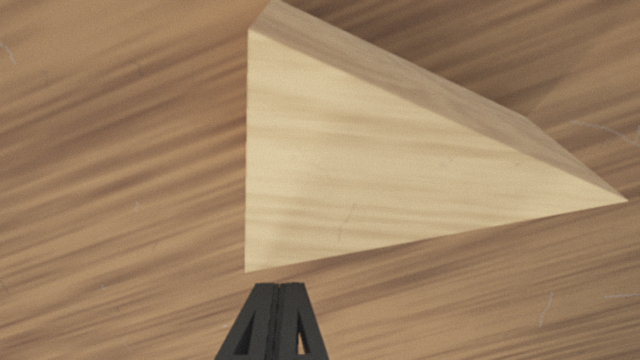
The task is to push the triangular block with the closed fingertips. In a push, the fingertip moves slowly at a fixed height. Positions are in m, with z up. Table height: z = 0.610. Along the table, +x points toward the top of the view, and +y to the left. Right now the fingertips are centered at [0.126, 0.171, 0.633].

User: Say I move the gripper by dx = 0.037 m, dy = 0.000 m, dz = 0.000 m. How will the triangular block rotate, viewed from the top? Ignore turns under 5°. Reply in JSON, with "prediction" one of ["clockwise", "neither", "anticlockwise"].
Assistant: {"prediction": "clockwise"}

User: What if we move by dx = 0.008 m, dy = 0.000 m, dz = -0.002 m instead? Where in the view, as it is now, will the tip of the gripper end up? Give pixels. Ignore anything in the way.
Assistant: [279, 265]

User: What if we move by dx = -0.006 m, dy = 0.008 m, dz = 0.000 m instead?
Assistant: [249, 309]
